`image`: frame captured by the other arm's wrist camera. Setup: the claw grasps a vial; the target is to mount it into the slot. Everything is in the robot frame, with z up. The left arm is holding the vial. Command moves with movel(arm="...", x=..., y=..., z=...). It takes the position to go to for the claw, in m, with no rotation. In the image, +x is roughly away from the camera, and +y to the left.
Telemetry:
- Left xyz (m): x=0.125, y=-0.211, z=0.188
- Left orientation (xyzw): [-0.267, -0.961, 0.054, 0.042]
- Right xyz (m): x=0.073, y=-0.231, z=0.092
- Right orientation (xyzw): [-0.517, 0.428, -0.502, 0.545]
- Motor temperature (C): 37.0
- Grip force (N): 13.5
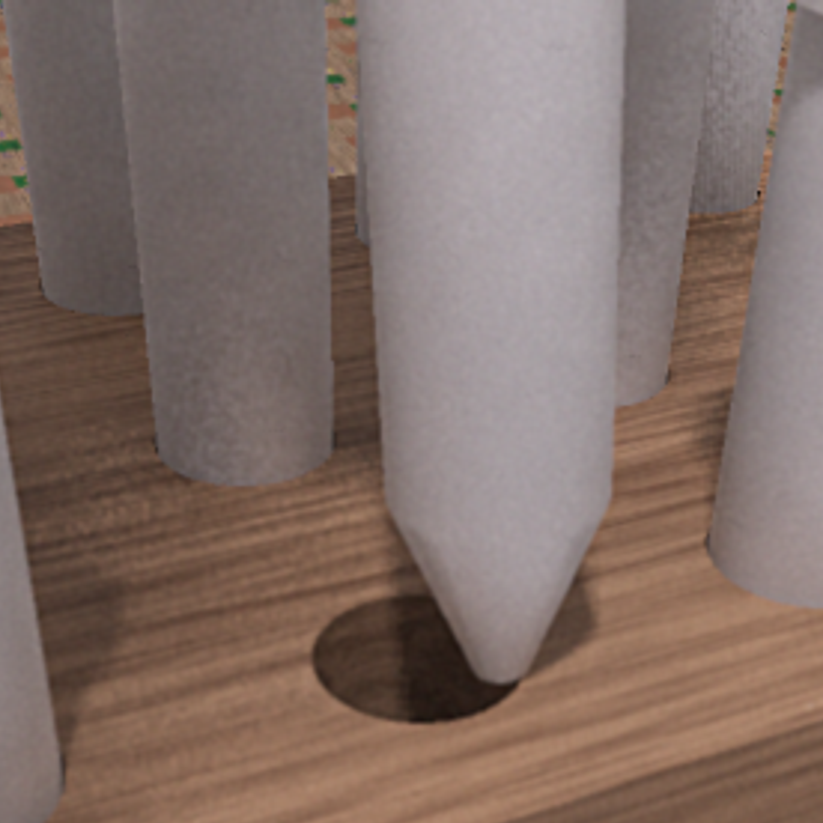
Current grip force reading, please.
13.5 N
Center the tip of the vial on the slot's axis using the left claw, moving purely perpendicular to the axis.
movel(arm="left", x=0.126, y=-0.203, z=0.188)
